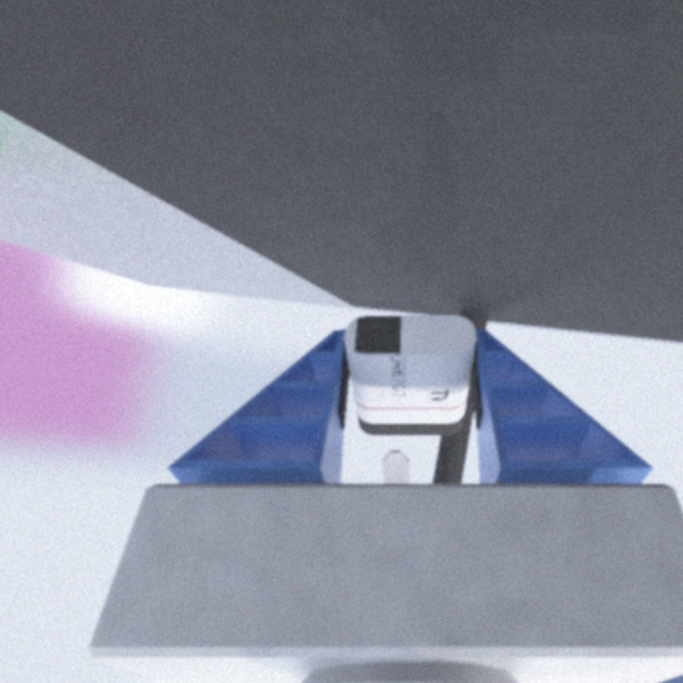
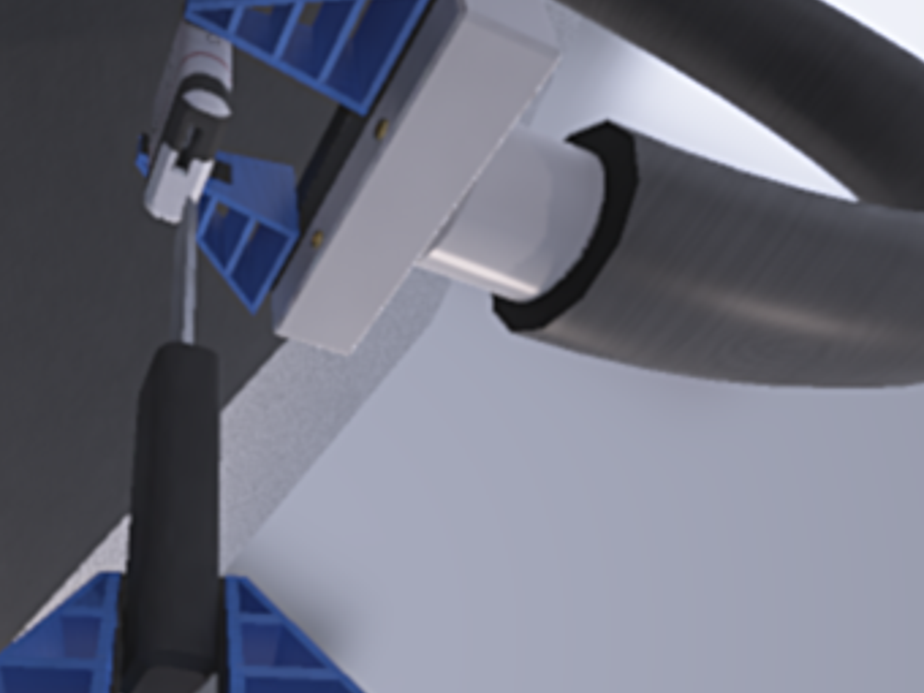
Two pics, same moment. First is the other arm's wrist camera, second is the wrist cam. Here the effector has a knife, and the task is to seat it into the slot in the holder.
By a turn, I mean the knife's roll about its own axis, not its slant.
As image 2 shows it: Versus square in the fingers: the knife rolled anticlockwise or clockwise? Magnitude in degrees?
Clockwise, 16.7°
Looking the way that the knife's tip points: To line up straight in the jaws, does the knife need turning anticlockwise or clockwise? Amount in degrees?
Anticlockwise, 16.7°
